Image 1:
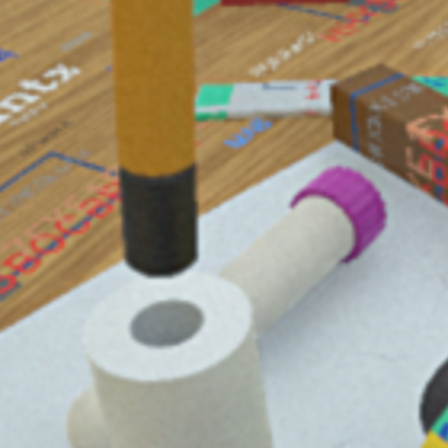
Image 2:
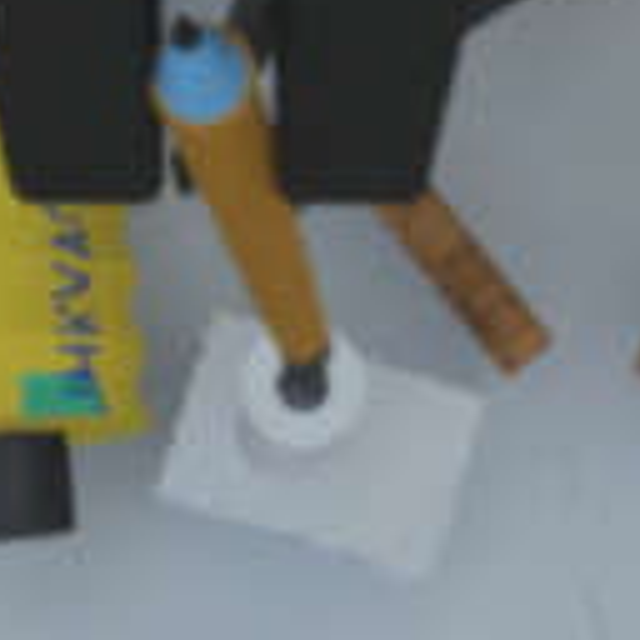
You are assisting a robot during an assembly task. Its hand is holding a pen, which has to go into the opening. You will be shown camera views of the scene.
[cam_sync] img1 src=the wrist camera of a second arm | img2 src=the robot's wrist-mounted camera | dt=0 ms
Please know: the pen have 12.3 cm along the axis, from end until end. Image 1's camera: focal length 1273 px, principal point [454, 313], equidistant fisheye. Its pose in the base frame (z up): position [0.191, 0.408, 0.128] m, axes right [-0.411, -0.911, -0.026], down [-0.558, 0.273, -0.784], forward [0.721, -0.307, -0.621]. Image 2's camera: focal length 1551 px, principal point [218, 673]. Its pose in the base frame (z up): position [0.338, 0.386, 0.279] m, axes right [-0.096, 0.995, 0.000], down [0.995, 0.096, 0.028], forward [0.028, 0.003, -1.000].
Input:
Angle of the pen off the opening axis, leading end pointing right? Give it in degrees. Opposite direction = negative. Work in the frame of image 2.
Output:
7

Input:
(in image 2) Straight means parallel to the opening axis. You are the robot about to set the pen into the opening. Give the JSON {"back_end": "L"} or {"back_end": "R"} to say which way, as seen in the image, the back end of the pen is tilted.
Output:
{"back_end": "L"}
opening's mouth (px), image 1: [166, 323]
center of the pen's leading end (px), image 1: [161, 263]
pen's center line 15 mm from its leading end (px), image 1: [155, 131]
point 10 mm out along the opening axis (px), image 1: [151, 247]
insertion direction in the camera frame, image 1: [0.03, 0.78, 0.62]
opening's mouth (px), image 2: [303, 385]
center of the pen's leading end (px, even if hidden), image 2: [306, 350]
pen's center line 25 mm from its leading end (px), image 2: [293, 316]
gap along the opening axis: 10 mm
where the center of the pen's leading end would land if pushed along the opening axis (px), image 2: [303, 362]
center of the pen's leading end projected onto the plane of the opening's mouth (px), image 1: [177, 340]
